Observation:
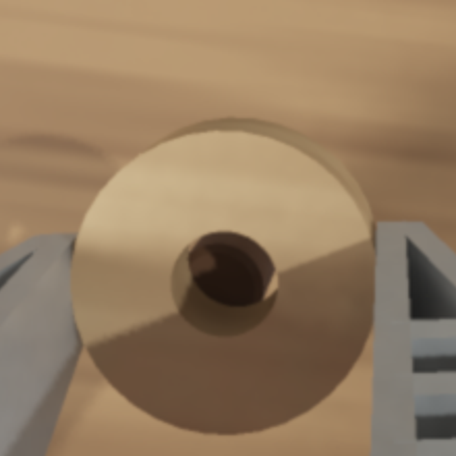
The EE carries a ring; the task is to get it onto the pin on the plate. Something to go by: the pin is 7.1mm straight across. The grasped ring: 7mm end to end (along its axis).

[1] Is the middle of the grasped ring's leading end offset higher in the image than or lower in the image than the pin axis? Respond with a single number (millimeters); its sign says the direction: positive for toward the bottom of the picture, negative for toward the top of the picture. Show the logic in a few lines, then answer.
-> Leading end at (237, 258), pin at (216, 291)
Gap along the axis ≈ 0.5 mm
Pushed straight on, it lands at (238, 256)
Its miss has a component of 34.4 px toward the top of the picture
Scale that way ≈ 12.99 px/mm
Offset = 34.4 / 12.99 = 2.6 mm
Answer: -2.6

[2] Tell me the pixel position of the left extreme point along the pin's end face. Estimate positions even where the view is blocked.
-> (178, 291)

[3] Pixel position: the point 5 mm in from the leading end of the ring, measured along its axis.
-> (228, 275)

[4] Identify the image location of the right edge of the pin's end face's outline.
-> (255, 291)

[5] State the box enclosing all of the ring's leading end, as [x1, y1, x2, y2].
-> [95, 117, 379, 397]

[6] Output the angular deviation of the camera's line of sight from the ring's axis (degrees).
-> 16

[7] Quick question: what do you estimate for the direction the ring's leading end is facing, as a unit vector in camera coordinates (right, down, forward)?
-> [0.00, -0.05, 1.00]

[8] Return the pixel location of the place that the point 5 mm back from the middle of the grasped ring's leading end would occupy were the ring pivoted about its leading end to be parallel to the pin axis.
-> (228, 272)

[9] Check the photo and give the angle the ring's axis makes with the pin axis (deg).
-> 2
